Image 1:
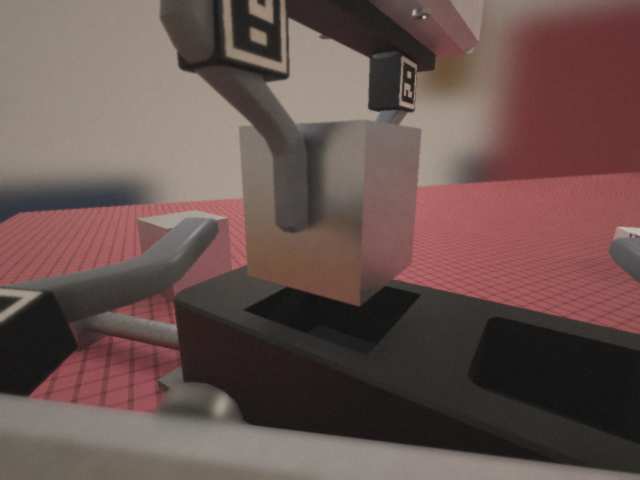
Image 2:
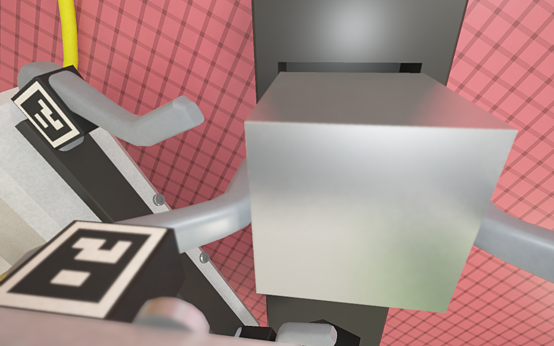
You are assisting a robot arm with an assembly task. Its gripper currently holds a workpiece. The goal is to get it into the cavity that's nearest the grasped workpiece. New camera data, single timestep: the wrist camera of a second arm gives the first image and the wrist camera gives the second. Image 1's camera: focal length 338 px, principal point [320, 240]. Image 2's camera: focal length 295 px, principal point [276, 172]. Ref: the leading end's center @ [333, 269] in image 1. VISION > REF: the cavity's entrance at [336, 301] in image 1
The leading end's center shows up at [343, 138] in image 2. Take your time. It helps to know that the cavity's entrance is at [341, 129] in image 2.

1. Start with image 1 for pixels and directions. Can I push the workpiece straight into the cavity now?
Yes. It's lined up and straight, so guide it straight in.
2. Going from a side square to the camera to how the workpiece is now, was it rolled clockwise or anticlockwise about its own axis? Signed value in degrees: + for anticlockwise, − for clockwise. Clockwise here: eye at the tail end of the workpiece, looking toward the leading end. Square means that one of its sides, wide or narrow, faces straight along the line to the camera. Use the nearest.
-31.1
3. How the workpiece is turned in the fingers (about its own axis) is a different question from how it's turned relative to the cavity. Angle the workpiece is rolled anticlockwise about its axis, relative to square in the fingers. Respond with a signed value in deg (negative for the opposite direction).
0.0
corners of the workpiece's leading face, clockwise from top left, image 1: [247, 275], [317, 246], [411, 264], [359, 306]
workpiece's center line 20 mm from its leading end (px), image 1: [334, 206]
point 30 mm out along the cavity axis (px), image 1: [338, 209]
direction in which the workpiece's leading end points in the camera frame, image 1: [0.00, 0.97, 0.26]
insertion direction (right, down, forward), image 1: [0.00, 0.96, 0.27]
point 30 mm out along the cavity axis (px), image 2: [347, 173]
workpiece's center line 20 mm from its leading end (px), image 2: [348, 169]
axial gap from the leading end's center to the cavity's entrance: 10.7 mm
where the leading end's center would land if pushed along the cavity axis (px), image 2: [341, 125]
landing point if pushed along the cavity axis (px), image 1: [333, 300]
